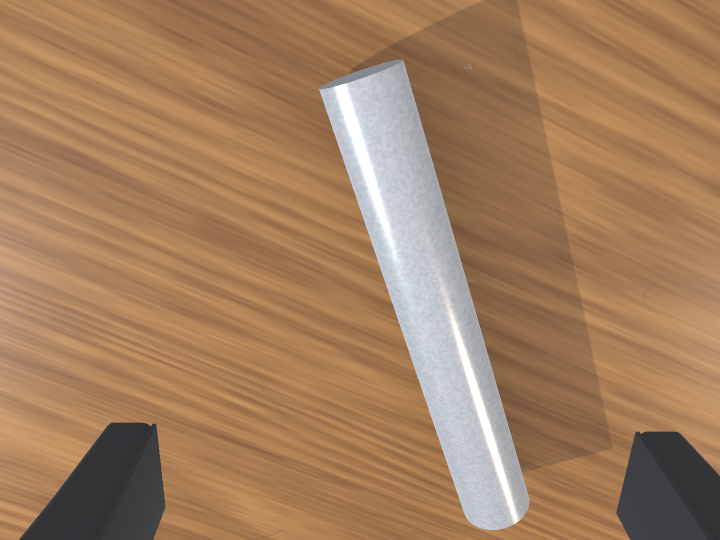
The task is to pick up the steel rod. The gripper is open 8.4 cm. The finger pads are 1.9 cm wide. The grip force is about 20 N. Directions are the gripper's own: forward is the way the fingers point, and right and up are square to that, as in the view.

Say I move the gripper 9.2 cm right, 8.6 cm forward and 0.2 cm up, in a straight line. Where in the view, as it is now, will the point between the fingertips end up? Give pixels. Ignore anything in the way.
(675, 281)

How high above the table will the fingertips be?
2.2 cm

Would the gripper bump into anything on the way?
No
